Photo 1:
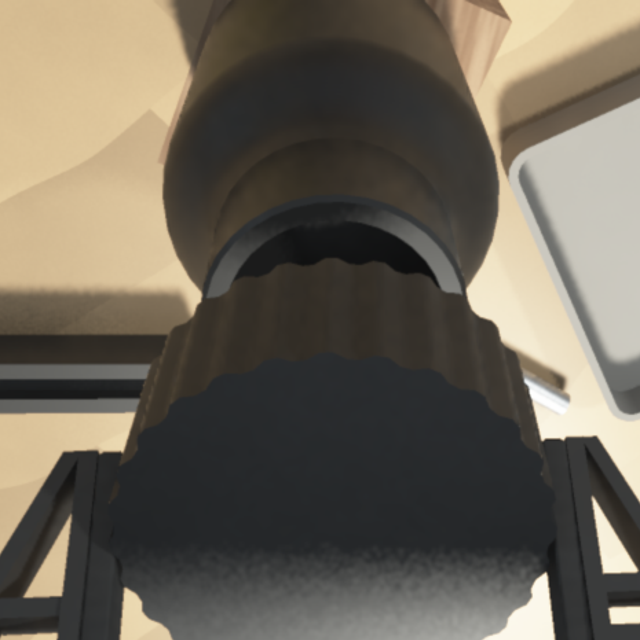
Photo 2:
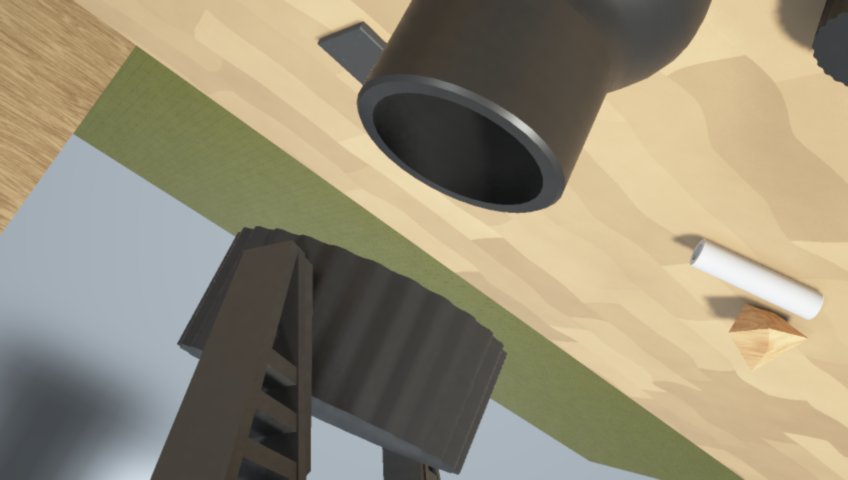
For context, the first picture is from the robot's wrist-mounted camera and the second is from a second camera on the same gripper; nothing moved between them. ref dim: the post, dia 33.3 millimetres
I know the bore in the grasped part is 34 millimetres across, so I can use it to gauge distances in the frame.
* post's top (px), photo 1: [336, 320]

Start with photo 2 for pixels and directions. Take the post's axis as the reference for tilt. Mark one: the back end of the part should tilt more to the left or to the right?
left

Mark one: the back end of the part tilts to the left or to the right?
right
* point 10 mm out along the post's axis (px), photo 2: [427, 210]

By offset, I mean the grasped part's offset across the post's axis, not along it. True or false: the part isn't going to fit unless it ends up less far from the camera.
True

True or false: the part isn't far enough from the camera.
False

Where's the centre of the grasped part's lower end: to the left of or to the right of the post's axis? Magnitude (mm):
1.3 mm left
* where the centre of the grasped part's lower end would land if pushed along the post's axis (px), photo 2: [446, 150]
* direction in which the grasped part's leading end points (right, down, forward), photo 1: [-0.06, -0.52, 0.85]
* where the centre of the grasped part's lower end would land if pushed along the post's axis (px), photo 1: [336, 310]
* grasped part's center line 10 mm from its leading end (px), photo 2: [339, 367]
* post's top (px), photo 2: [455, 153]
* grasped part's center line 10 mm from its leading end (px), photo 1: [337, 494]
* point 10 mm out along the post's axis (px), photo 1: [337, 363]

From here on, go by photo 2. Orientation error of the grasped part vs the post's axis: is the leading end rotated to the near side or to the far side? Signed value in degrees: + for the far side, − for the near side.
-1

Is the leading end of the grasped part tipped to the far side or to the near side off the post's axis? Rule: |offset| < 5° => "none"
none
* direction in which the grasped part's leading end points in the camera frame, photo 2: [0.40, -0.87, 0.31]
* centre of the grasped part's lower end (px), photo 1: [339, 430]
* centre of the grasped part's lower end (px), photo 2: [370, 300]

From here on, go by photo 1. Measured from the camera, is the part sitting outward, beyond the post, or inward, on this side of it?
Inward

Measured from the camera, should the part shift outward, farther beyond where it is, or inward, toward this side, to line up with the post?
Outward
